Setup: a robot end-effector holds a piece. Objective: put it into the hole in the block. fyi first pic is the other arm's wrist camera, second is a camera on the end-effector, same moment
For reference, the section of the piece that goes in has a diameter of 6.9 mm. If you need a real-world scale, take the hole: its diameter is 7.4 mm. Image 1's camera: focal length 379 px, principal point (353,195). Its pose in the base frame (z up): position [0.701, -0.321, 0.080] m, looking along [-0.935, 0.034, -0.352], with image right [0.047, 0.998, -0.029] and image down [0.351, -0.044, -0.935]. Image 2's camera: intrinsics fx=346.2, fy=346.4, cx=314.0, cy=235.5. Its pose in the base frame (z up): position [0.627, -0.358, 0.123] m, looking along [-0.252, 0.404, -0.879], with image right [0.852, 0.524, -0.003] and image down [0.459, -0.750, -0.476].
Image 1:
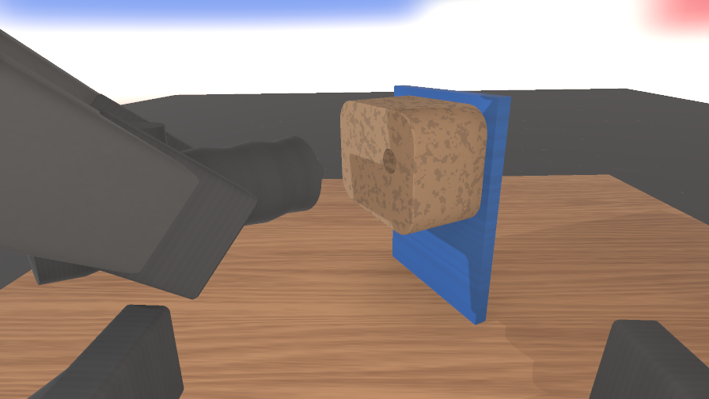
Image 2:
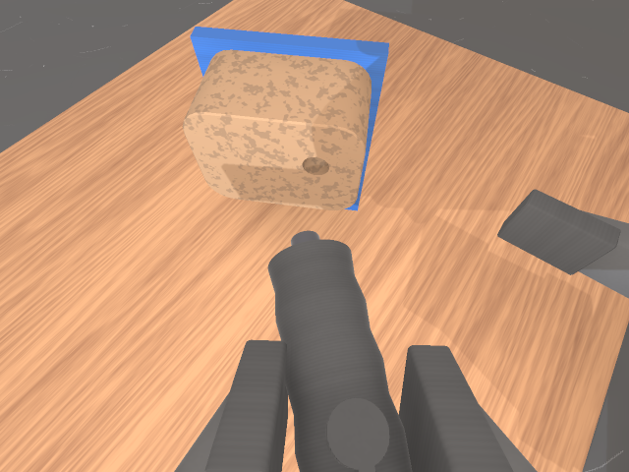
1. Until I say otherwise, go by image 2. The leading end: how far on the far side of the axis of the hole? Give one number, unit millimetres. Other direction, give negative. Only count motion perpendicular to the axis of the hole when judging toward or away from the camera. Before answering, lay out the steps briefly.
Image 2: leading end at (304,238), hole at (315,166)
Image 1: leading end at (316,169), hole at (389,161)
Let g be the gap along the axis, d the offset away from image 2's camera, and s the offset to the right in image 2
s ≈ 0.6 mm
In image 2 it looks 16.8 mm out along the axis: 0.77 g + 0.63 d = 16.8
In image 1 it looks -1.0 mm across the axis (down is positive): 0.91 d + 0.42 s = -1.0
Solving: g = 22.9 mm, d = -1.4 mm
So: -1.4
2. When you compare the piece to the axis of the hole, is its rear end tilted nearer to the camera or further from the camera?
nearer
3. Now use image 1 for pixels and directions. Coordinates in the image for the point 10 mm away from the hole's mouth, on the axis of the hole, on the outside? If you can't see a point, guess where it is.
(358,166)
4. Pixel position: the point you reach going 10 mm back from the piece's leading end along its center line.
(285,176)
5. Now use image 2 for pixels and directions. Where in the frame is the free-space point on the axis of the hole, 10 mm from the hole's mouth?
(310,196)
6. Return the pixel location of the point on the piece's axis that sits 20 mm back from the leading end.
(322,319)
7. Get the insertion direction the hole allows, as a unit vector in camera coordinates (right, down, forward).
[0.14, -0.87, 0.47]
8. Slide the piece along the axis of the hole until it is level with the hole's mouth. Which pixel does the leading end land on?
(318,163)
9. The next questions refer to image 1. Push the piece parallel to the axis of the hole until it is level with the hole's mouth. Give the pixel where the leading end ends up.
(390,157)
